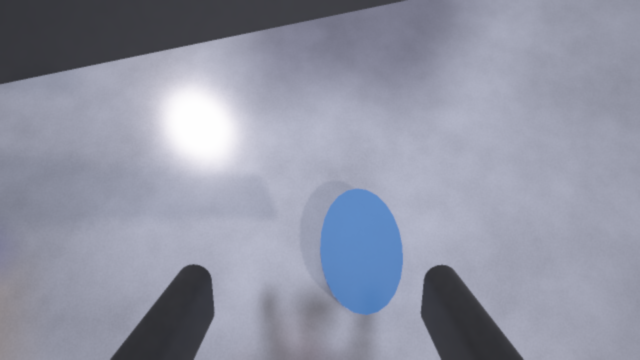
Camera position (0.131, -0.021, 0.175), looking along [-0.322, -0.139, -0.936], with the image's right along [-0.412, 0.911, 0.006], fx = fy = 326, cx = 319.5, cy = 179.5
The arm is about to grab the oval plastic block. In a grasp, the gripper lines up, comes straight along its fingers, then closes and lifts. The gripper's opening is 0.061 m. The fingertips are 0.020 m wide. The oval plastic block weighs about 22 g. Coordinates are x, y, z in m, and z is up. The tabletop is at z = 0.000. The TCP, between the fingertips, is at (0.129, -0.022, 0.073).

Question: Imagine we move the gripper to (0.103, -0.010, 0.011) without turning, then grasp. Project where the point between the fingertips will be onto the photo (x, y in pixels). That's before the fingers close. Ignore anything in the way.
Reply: (361, 256)

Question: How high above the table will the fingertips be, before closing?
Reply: 0.011 m

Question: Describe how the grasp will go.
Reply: It's held firmly, and lifts cleanly.

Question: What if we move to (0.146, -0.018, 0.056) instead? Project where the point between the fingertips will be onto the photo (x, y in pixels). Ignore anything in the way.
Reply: (307, 353)

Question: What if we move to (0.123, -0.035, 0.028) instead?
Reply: (297, 270)

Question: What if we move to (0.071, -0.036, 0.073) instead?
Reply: (350, 122)
